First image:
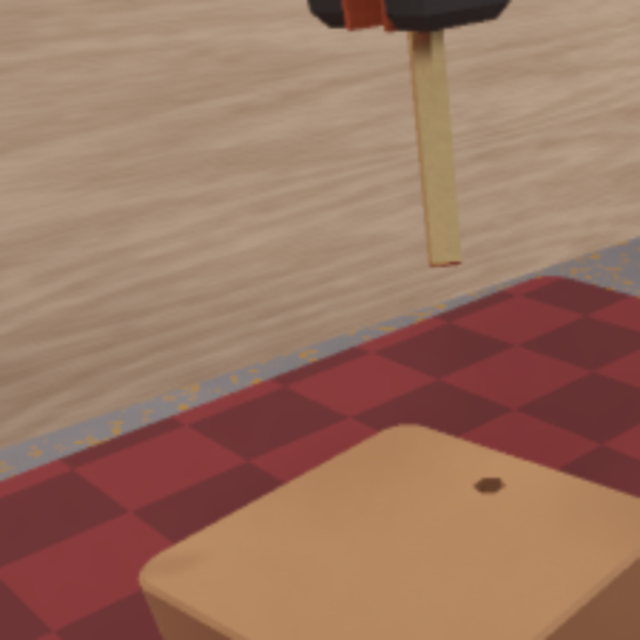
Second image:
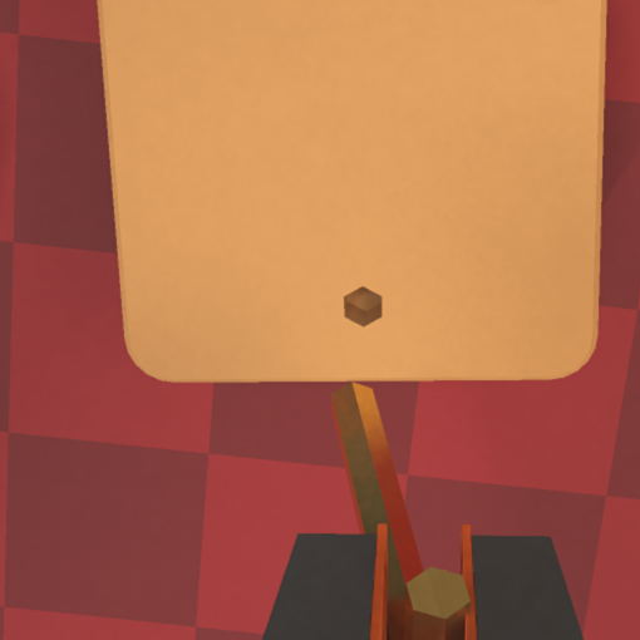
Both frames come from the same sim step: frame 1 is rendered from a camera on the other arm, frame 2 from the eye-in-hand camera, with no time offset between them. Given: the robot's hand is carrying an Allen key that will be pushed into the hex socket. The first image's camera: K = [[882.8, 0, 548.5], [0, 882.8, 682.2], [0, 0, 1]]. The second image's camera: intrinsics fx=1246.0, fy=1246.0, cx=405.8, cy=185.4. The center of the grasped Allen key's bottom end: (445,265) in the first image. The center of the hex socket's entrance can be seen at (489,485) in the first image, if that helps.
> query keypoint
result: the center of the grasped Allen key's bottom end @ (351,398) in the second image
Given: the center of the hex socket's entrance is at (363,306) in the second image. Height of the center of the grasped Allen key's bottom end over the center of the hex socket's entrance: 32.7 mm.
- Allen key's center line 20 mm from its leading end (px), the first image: (429,79)
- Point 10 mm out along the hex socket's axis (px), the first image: (483,424)
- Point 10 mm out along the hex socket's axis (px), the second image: (358,338)
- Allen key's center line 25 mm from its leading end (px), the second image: (406,610)
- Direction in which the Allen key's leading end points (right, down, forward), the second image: [-0.20, -0.50, 0.84]
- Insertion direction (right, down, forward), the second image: [0.02, -0.26, 0.96]
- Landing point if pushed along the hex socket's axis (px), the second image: (368,280)
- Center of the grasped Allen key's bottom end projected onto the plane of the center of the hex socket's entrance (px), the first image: (471,493)
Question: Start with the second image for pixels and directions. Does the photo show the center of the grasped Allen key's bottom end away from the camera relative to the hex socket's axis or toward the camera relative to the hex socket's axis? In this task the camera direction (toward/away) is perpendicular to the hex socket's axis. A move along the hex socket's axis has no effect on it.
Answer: Toward
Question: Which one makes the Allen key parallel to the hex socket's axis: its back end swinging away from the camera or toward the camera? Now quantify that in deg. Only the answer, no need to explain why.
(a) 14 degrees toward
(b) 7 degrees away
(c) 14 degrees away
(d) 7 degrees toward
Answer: a
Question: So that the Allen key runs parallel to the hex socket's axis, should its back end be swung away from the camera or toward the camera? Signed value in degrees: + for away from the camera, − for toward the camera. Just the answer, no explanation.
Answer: -14
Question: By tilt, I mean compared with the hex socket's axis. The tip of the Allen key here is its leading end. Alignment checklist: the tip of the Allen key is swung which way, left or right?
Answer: left
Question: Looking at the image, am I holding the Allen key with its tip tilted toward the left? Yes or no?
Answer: Yes
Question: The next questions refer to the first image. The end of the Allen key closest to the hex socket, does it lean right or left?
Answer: It leans left.
